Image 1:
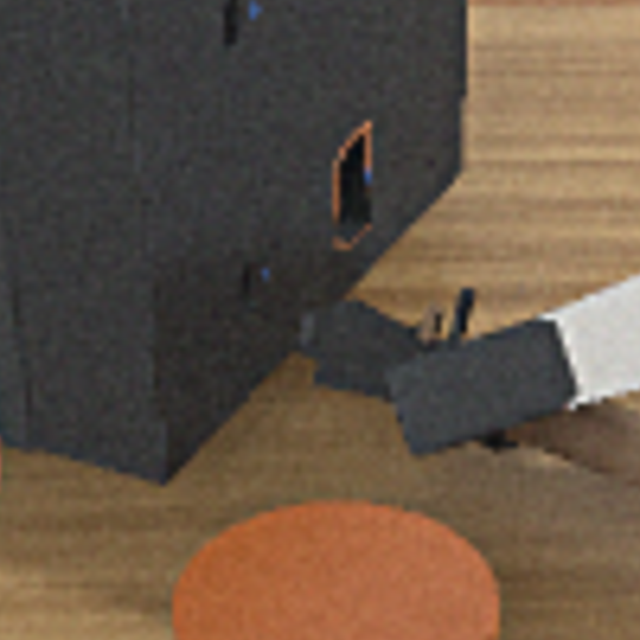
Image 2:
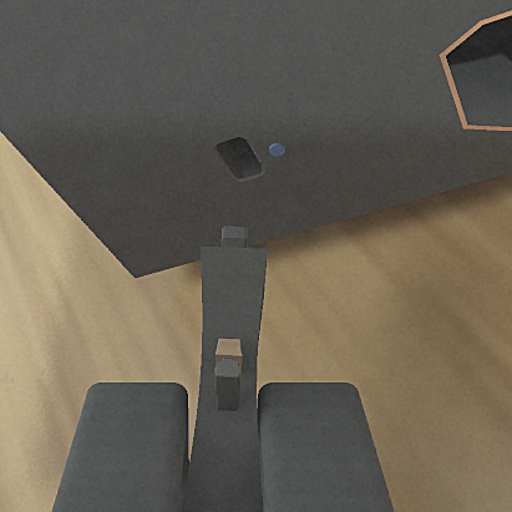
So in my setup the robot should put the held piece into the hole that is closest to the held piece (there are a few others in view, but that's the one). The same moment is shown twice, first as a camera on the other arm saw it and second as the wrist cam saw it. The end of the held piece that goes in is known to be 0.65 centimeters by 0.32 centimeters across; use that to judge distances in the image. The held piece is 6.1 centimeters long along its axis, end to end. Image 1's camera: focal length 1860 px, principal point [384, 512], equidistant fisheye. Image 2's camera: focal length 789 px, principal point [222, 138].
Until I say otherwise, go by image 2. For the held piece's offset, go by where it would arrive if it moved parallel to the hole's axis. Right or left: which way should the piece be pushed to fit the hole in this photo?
It should be pushed to the right.
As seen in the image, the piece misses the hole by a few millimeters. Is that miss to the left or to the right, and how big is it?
To the left, 1.0 mm
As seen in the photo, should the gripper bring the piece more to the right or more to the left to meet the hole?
It should bring it more to the right.
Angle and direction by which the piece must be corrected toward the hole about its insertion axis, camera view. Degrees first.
24° counterclockwise
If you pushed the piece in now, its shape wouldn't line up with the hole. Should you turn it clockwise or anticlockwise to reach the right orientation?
Turn it anticlockwise.
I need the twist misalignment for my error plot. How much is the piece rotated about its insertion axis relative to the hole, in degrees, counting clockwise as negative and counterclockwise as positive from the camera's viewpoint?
-24°
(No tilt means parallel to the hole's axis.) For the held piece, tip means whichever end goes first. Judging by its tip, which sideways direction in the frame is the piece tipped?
Right
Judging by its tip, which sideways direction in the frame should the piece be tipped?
Left
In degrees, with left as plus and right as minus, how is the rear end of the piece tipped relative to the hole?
+3°
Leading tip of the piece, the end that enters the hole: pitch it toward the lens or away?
Away
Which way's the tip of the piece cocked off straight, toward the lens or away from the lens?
Toward
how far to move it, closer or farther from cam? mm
closer, 3.6 mm
